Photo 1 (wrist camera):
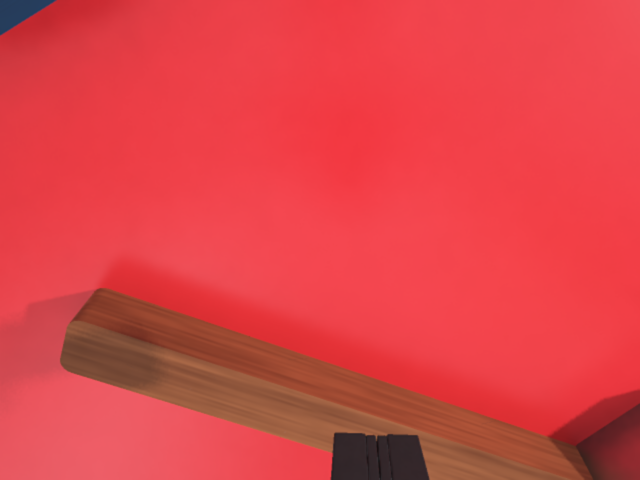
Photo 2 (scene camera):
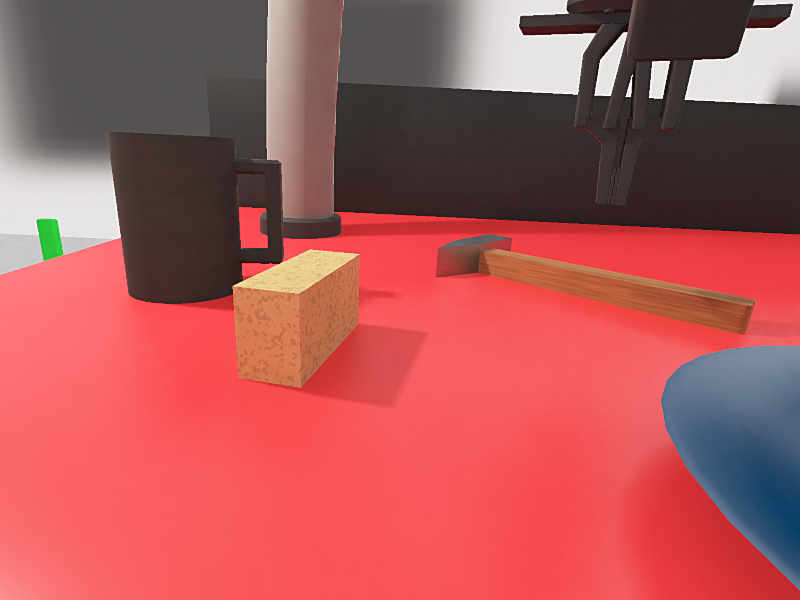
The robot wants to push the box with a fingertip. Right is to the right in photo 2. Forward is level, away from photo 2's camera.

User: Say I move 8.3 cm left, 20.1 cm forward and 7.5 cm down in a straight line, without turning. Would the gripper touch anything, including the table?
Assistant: Yes
